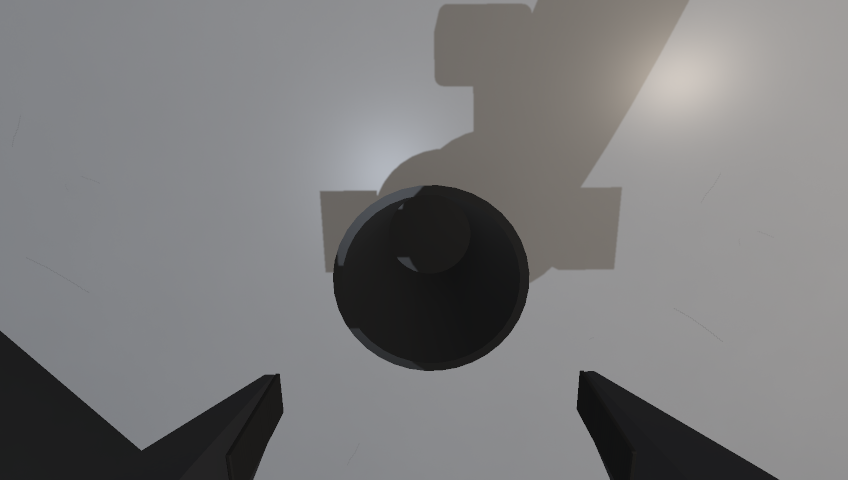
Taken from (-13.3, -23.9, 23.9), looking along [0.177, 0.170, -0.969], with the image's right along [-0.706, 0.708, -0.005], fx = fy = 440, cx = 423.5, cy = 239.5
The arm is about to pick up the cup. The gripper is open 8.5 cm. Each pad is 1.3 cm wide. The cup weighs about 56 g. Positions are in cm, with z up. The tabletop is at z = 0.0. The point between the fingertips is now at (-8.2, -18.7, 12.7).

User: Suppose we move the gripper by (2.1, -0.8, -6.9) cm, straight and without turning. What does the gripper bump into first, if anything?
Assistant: The cup

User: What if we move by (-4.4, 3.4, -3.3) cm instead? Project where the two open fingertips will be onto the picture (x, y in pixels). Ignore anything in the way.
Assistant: (462, 321) and (702, 319)

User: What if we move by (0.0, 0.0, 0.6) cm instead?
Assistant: (274, 405) and (585, 403)

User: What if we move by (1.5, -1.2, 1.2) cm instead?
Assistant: (196, 425) and (518, 422)

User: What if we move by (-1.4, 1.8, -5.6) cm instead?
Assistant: (380, 320) and (586, 318)

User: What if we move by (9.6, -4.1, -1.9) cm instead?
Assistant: (35, 456) and (275, 455)

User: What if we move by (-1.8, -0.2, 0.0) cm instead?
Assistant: (316, 348) and (621, 345)

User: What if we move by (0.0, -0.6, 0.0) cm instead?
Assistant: (265, 379) and (563, 376)
